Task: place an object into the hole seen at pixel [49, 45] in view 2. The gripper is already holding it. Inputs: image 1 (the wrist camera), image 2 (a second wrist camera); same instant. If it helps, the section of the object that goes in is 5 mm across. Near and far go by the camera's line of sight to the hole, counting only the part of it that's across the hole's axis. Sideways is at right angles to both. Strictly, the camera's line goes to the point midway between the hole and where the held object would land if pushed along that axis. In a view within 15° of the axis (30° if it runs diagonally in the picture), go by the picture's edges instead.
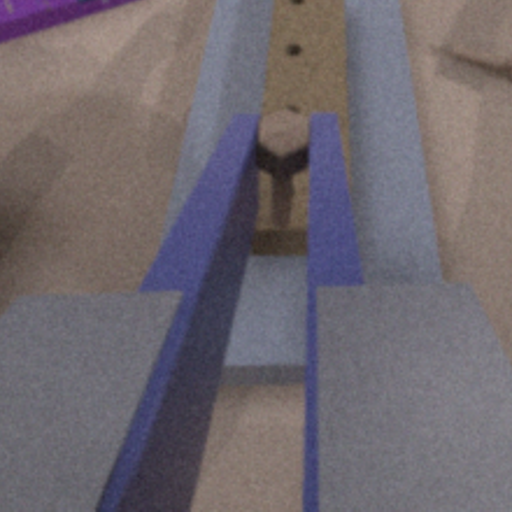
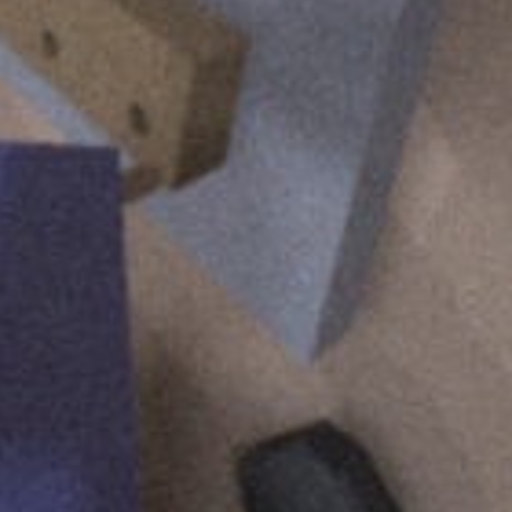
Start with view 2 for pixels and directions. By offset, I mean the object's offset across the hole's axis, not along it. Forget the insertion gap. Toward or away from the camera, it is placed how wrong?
Too much toward the camera

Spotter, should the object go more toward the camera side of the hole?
No

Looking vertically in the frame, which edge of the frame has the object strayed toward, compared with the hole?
The bottom edge
